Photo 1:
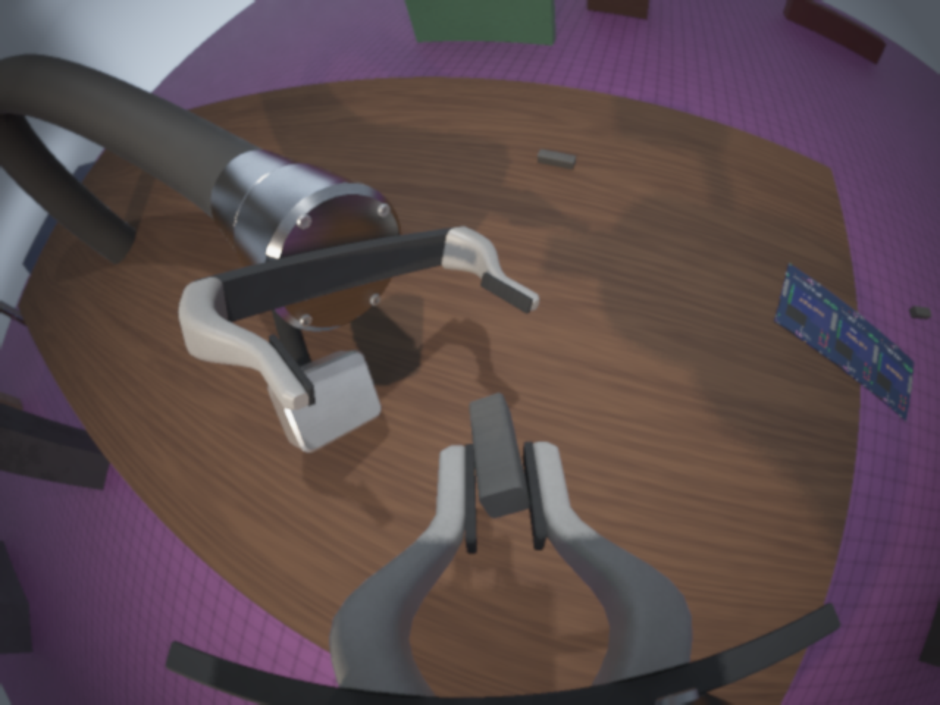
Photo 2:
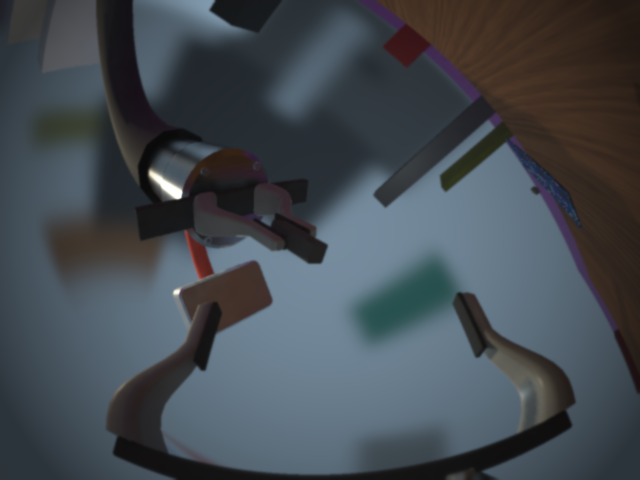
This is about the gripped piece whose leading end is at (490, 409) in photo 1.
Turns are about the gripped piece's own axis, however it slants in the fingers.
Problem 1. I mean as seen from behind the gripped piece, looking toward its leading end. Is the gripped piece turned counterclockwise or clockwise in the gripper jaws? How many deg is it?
counterclockwise, 19°
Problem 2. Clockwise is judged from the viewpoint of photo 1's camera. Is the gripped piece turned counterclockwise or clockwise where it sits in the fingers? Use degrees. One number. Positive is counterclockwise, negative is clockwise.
19
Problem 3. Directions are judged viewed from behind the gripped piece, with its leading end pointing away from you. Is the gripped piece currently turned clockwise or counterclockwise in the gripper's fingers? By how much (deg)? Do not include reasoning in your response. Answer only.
counterclockwise, 19°
